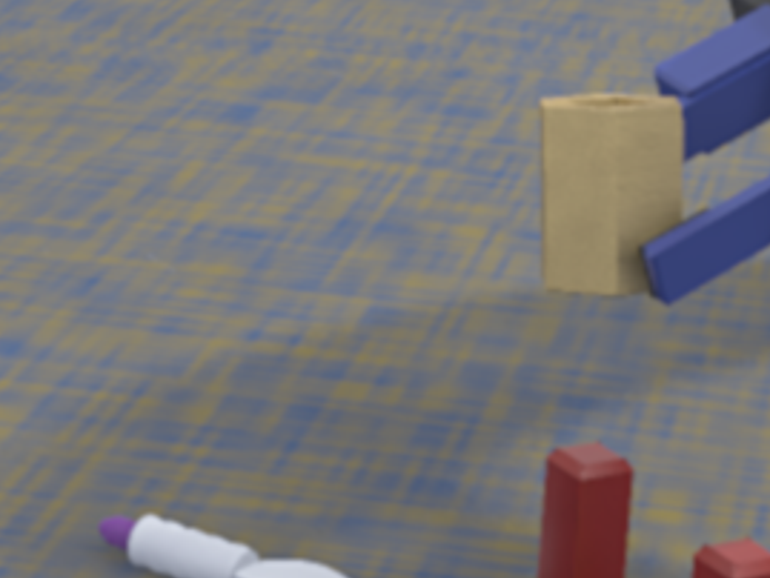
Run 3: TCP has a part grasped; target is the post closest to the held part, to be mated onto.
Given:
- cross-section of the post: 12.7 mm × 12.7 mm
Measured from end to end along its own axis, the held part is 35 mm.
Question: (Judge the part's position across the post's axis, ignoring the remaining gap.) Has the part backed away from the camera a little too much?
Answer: Yes
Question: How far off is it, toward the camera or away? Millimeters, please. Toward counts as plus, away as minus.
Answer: -6.7 mm
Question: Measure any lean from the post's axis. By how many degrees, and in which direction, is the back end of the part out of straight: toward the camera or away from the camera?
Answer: 8°, away from the camera
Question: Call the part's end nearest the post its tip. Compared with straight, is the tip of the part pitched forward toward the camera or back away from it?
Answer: The tip is pitched forward toward the camera.
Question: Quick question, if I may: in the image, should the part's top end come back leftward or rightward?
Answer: It should come back 5° rightward.
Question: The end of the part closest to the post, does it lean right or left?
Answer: It leans right.
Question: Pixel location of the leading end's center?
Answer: (611, 283)
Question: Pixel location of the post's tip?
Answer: (590, 453)
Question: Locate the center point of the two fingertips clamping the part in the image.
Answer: (600, 240)
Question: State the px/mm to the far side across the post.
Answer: 1.9
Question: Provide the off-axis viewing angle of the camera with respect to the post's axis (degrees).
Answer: 69
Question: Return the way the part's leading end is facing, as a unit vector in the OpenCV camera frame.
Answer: [0.01, 1.00, 0.05]
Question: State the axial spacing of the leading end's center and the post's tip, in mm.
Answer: 31.7
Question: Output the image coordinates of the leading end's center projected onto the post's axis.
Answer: (603, 293)
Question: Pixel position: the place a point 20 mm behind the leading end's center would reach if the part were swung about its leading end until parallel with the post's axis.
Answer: (619, 182)
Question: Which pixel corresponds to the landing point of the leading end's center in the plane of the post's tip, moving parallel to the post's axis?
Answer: (598, 441)
